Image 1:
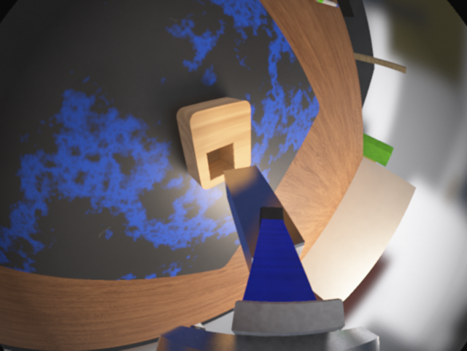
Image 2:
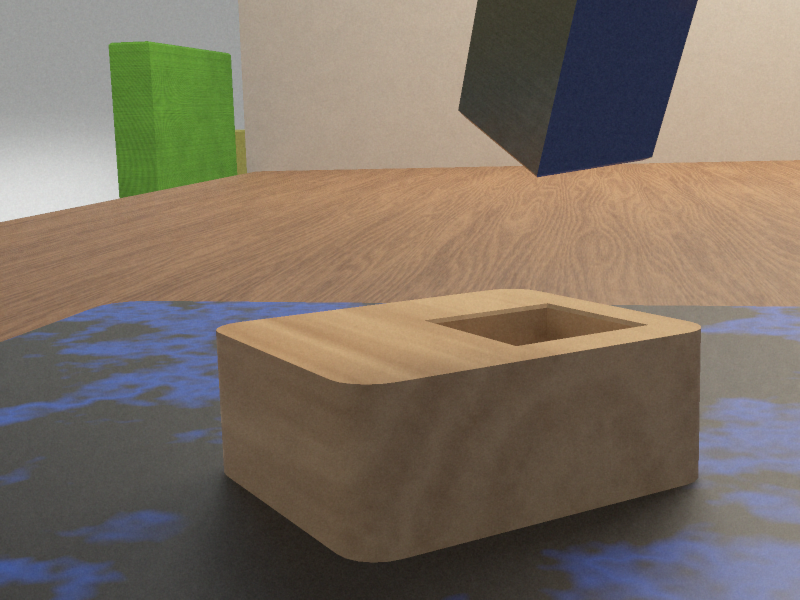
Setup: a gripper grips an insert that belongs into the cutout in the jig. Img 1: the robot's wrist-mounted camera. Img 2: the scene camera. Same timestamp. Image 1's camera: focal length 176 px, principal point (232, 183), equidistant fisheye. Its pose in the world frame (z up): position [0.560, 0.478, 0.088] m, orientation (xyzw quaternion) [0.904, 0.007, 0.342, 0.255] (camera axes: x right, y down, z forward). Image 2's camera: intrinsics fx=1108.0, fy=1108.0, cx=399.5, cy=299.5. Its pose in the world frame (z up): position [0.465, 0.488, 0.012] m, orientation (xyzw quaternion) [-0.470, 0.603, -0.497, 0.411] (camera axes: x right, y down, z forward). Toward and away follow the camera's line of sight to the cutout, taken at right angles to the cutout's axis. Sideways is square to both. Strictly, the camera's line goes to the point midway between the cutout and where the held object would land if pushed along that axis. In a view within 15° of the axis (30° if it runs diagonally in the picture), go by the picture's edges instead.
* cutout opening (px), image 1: (221, 161)
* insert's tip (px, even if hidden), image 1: (240, 181)
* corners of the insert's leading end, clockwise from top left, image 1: (224, 171), (254, 165), (254, 190), (227, 195)
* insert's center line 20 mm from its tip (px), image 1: (247, 197)
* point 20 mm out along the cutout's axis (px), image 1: (235, 171)
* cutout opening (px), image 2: (533, 322)
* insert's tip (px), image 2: (552, 138)
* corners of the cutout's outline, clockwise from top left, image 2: (429, 320), (546, 304), (643, 324), (517, 344)
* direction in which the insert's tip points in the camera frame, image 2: [-0.13, 0.82, 0.56]
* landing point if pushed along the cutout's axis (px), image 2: (553, 327)
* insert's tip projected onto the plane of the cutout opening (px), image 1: (216, 164)
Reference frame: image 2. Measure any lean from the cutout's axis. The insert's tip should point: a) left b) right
b
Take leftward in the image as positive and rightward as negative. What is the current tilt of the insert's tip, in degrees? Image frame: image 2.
12.0°
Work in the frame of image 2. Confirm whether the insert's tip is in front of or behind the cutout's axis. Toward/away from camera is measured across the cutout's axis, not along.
in front
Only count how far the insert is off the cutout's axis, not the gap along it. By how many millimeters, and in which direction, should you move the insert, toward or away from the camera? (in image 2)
4.7 mm away from the camera
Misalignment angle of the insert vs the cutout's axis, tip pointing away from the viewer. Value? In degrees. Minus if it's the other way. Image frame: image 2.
23.8
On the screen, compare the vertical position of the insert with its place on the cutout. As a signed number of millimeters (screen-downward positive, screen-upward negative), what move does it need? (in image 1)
-4.5 mm
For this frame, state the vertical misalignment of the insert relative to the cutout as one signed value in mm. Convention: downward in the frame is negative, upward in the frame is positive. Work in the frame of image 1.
-4.5 mm
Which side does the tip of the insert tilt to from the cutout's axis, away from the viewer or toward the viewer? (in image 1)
away
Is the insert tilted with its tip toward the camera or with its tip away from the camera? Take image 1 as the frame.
It's tilted 20.9° with its tip away from the camera.
